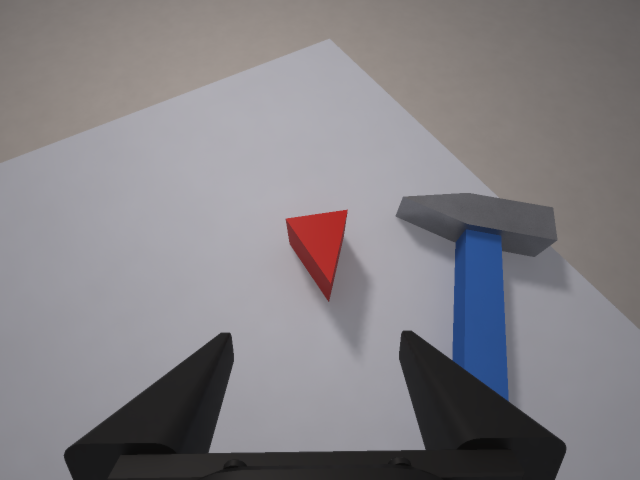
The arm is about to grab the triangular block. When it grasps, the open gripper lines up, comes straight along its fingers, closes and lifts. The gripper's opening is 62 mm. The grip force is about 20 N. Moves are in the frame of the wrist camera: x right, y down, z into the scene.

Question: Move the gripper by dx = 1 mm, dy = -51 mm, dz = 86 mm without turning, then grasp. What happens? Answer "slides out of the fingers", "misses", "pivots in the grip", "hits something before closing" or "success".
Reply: slides out of the fingers
